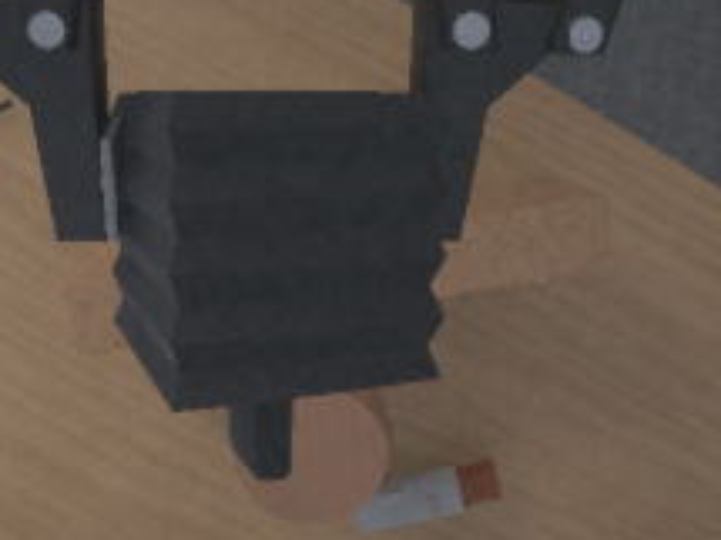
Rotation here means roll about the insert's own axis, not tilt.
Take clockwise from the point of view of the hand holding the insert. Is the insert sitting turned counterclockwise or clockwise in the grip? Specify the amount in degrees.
Counterclockwise, 18°
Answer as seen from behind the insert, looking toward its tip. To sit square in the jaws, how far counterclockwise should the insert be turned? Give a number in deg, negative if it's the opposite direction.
-18
